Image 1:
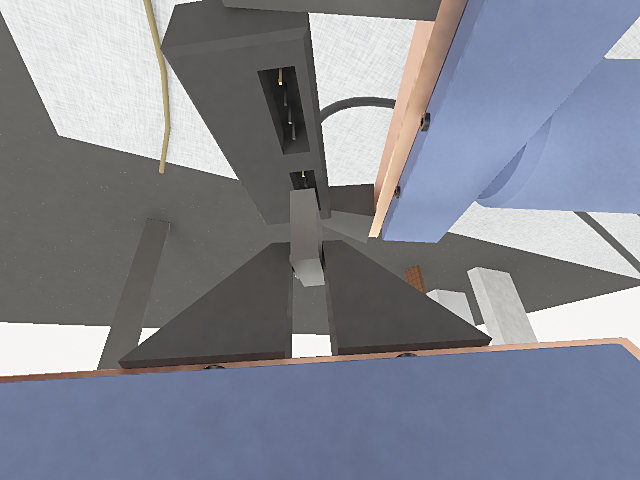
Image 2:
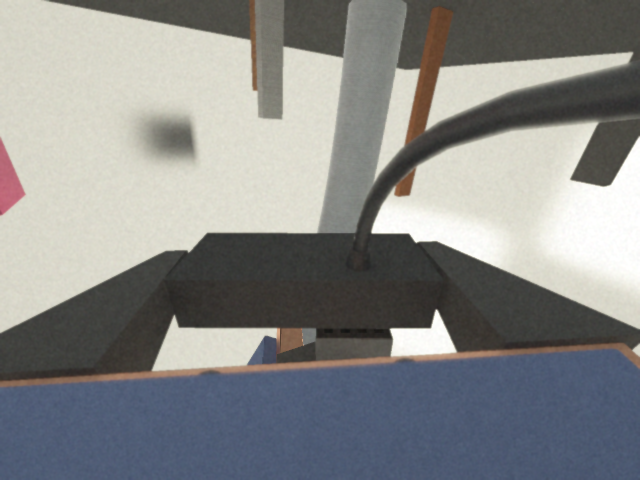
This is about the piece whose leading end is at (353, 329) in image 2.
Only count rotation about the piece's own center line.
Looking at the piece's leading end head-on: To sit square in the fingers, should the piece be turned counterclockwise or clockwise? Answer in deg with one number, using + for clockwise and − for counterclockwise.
-7
